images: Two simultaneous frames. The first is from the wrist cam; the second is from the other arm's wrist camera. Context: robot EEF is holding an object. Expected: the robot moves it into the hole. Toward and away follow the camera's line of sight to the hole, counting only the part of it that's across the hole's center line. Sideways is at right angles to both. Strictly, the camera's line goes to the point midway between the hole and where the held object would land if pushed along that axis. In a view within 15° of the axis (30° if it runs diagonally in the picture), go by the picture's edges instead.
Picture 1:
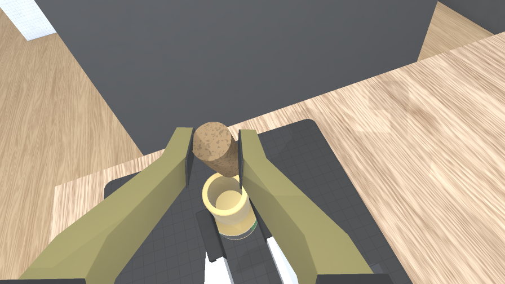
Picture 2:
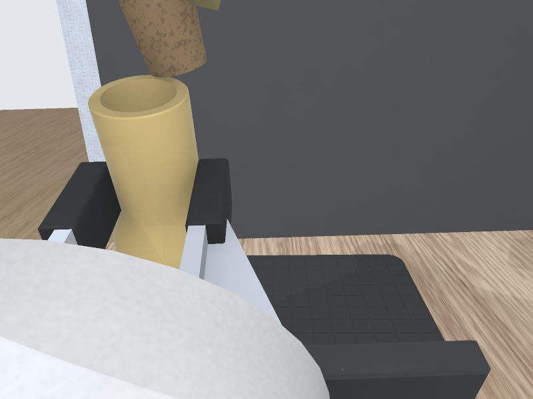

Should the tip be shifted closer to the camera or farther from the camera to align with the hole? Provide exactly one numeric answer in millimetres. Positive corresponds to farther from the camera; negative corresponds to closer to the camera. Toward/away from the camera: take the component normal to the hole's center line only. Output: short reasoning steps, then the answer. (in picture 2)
Picture 2: tip at (178, 65), hole at (139, 94)
Picture 1: tip at (230, 163), hole at (224, 192)
Let g be the gap along the axis, d the offset away from picture 2's camera, and s the offset to the right in picture 2
s ≈ 11.4 mm
In picture 2 it looks 5.9 mm out along the axis: 0.91 g + 0.41 d - 0.02 s = 5.9
In picture 1 it looks 13.1 mm out along the axis: 0.26 g + 0.95 d + 0.14 s = 13.1
Solving: g = 1.5 mm, d = 11.7 mm
So: -11.7
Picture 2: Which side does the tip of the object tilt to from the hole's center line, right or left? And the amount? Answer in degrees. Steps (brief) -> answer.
Tip at (178, 65)
10 mm back along its center line: (166, 28)
If it were straight, that would be at (172, 28)
The difference has a component of 5.9 px left
At about 3.88 px/mm, that's 5.9 / 3.88 = 1.5 mm
Its back end leans asin(1.5 / 10) = 9° that way, so its tip points right
So: 9 degrees right
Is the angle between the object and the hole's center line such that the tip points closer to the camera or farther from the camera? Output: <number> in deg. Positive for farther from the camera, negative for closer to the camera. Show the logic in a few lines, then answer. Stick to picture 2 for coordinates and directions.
If it were straight, the object would be seen about 69° from end-on
It's seen about 74° from end-on
Its back end leans 74 - 69 = 5° farther from the camera, so its tip points closer to the camera
So: -5
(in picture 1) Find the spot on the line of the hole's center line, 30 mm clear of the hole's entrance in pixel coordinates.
(217, 176)
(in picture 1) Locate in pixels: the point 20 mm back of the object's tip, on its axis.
(219, 151)
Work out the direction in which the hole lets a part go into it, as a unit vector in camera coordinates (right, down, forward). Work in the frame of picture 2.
[0.01, 0.77, 0.64]
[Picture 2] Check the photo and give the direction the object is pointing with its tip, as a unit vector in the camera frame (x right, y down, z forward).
[0.18, 0.79, 0.59]
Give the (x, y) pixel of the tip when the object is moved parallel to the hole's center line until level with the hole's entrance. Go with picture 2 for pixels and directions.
(179, 71)
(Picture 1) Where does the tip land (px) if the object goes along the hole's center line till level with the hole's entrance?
(230, 164)
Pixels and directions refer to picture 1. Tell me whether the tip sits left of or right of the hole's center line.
Right
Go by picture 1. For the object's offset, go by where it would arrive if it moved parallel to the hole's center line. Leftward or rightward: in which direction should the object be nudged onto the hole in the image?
Leftward
